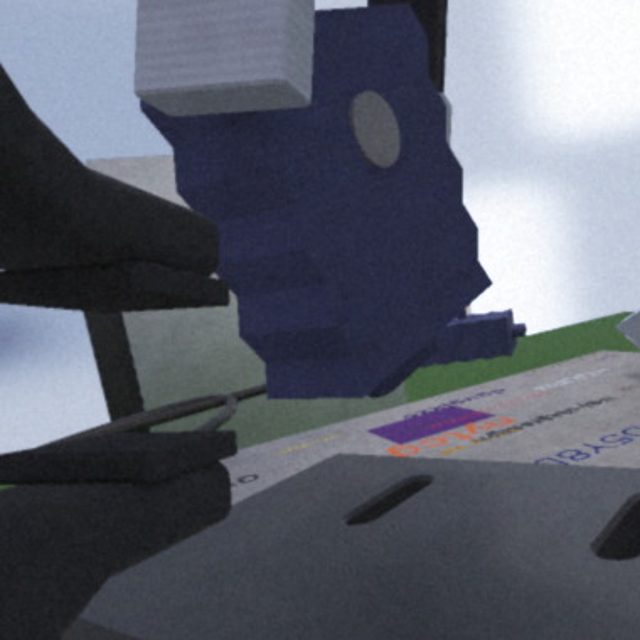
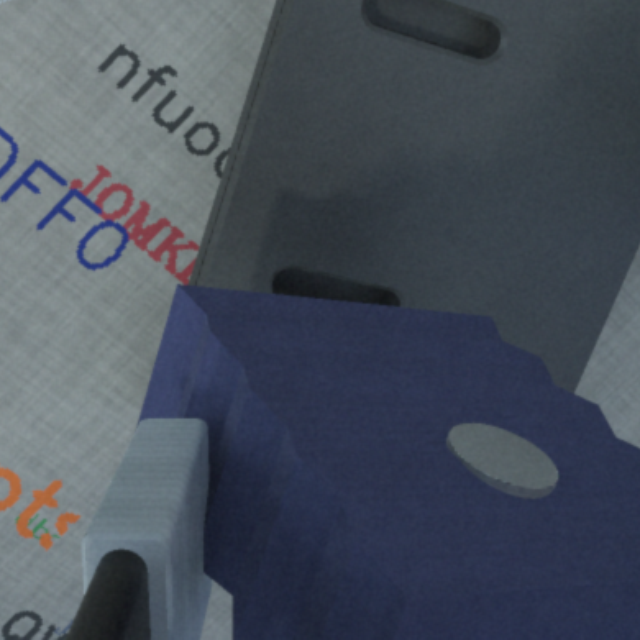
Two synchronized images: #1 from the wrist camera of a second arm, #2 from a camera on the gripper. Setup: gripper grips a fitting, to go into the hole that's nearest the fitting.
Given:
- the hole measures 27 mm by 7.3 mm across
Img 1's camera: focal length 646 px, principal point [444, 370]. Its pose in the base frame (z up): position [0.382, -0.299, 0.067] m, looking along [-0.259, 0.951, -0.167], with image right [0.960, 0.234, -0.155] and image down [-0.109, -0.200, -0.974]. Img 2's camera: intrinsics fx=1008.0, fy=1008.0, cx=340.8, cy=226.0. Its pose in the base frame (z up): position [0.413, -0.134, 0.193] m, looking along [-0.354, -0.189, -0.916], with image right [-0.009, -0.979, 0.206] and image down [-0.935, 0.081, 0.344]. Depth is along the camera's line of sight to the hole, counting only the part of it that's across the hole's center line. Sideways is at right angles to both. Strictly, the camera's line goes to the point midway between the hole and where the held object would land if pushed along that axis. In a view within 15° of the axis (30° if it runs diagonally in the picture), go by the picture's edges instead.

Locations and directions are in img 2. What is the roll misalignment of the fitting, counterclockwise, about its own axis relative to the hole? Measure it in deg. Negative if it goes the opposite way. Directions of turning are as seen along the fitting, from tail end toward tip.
1
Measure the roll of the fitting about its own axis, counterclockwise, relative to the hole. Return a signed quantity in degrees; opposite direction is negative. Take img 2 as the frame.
1
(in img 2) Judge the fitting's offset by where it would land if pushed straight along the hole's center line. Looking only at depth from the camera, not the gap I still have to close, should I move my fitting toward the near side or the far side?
Toward the far side.
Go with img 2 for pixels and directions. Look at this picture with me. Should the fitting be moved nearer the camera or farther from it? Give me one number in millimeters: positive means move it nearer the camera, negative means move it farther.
-8.0 mm
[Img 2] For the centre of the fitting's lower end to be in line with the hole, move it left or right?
Right
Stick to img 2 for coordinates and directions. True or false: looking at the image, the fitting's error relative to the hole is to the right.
False
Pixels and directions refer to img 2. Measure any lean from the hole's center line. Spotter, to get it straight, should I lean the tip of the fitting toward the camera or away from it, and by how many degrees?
Away from the camera, 9°
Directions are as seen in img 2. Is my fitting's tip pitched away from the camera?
No.
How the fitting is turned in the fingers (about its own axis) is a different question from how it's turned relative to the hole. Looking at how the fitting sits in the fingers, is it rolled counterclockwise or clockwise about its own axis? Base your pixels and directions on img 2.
Clockwise
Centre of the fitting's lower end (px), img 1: [404, 371]
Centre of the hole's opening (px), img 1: [390, 498]
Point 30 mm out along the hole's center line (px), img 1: [366, 367]
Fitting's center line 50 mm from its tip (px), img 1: [330, 154]
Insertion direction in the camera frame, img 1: [0.16, 0.97, 0.17]
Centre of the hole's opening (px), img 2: [338, 298]
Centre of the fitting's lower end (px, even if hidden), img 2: [302, 346]
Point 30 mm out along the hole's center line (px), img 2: [374, 371]
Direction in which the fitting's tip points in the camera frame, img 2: [-0.43, -0.39, 0.81]
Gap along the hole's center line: 26.4 mm
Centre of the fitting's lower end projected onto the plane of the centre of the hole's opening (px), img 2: [278, 283]
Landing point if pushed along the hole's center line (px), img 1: [422, 478]
